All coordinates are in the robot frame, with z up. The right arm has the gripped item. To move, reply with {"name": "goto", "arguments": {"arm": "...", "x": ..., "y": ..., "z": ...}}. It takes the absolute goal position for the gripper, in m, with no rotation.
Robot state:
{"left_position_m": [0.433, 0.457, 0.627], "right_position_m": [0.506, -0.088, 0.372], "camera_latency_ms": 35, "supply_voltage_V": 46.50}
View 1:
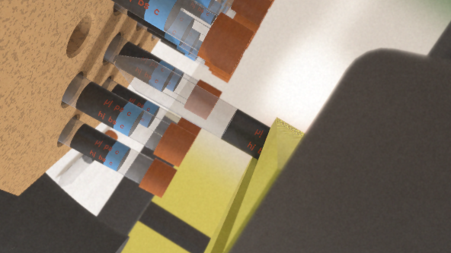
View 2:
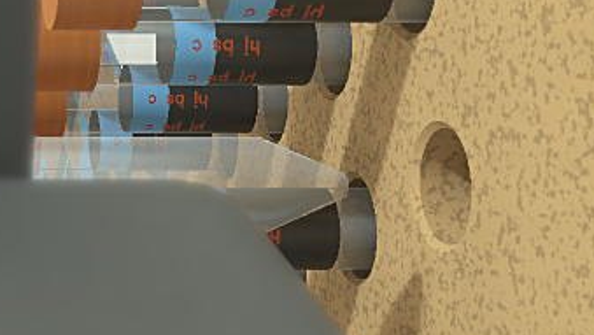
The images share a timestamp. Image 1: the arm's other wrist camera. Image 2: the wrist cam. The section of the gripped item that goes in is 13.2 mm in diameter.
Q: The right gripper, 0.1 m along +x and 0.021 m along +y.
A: {"name": "goto", "arguments": {"arm": "right", "x": 0.606, "y": -0.067, "z": 0.372}}
